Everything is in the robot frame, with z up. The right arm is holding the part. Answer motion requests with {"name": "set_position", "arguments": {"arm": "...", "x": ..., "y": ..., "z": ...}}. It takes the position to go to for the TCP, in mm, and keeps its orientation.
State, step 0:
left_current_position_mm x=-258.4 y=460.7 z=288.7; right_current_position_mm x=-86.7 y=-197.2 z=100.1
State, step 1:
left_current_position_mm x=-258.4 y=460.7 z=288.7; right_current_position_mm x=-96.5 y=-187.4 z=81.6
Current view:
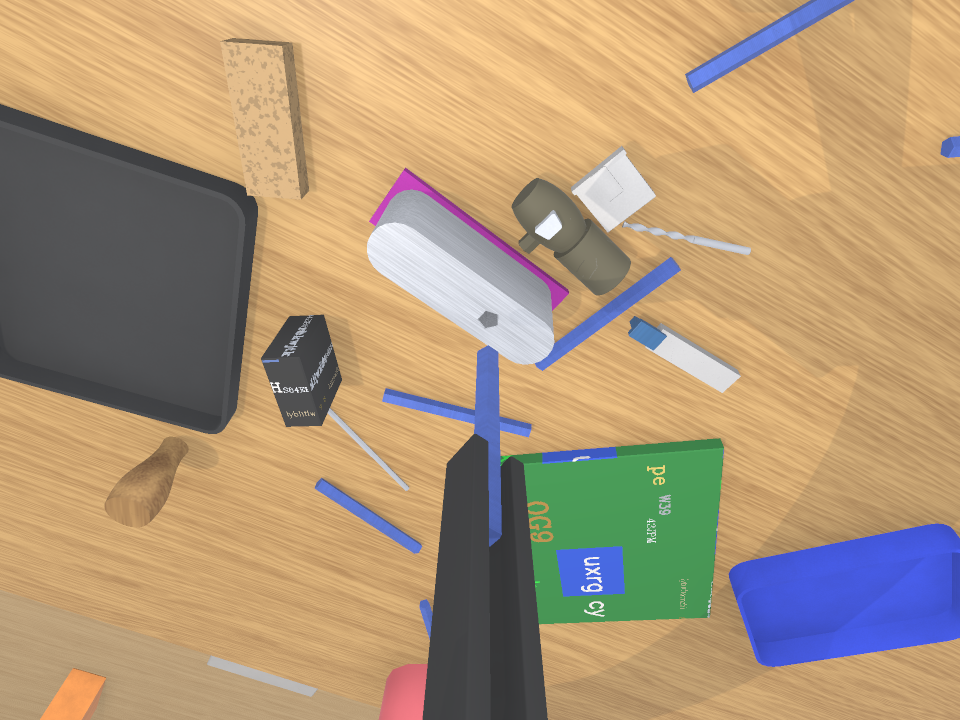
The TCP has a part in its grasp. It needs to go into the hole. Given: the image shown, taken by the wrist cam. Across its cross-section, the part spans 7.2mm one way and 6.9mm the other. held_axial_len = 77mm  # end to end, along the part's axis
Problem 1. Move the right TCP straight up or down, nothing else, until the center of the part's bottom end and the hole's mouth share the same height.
{"name": "set_position", "arguments": {"arm": "right", "x": -96.5, "y": -187.4, "z": 52.9}}
